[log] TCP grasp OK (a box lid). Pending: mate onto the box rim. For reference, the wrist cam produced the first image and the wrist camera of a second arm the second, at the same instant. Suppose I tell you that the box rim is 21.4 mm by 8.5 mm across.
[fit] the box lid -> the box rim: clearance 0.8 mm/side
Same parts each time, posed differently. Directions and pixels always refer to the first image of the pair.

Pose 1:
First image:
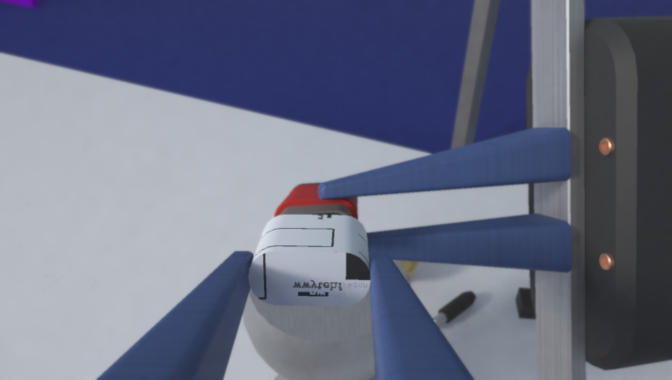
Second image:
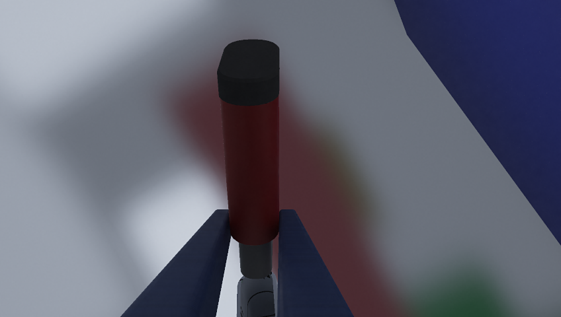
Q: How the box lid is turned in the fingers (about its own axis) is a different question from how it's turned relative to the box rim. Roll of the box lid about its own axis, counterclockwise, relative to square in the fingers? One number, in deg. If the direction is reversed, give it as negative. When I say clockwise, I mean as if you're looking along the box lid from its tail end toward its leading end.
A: 0.0
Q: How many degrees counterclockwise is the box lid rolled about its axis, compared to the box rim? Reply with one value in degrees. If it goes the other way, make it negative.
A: -4.1
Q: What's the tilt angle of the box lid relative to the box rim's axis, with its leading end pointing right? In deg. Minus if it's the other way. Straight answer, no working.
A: -0.6
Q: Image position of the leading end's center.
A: [315, 238]
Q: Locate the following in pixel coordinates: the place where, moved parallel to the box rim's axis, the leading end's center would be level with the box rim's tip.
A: [319, 225]
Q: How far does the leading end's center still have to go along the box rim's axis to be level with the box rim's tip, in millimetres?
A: 17.7 mm

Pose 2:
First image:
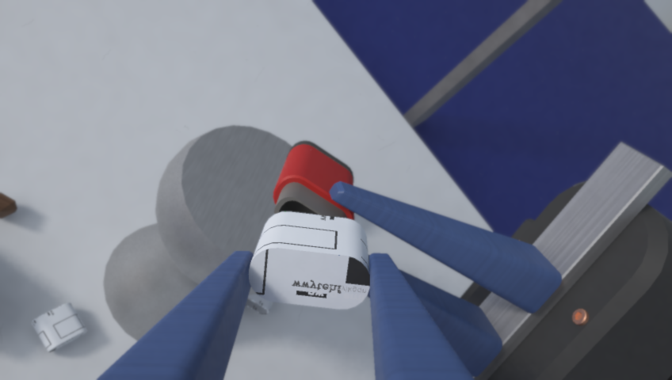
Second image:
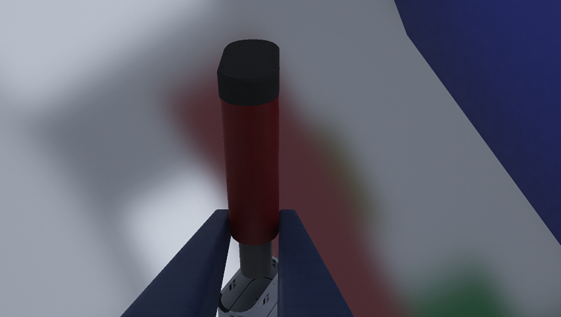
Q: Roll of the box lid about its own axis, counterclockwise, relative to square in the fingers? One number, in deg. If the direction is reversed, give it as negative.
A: -6.2
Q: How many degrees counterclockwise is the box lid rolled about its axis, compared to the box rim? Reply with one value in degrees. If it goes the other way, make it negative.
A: +27.4
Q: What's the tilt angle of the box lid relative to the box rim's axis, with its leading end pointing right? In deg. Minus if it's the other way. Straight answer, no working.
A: 0.0
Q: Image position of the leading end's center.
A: [315, 238]
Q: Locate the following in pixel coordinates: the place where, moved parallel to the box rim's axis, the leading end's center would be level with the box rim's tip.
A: [317, 221]
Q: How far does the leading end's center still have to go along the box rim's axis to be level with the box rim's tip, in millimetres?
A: 11.8 mm

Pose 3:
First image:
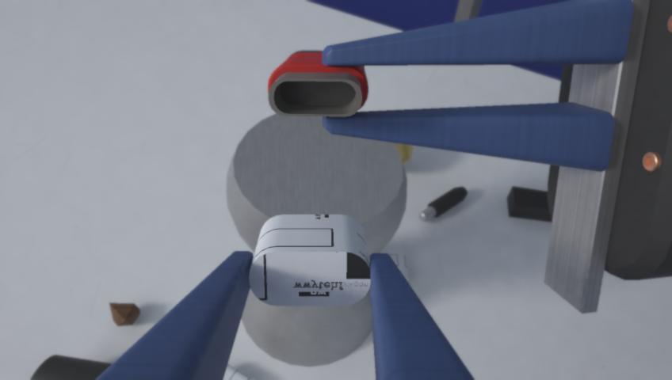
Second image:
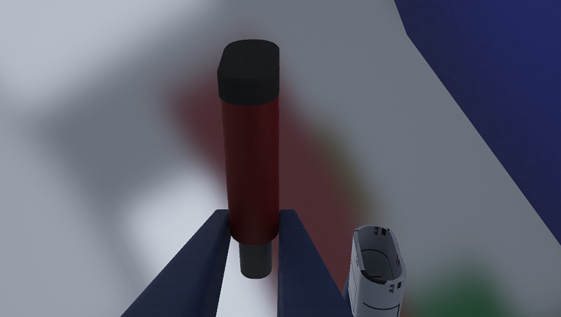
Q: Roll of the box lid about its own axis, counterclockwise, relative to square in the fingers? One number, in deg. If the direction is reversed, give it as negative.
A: 0.0
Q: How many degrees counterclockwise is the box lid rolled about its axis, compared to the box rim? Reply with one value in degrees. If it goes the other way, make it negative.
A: 0.0
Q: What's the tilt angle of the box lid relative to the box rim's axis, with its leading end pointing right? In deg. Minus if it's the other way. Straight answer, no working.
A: -2.1
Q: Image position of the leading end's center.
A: [312, 238]
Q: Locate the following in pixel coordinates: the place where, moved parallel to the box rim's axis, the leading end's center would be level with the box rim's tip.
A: [312, 236]
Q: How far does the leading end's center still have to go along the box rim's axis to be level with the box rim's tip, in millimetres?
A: 0.9 mm
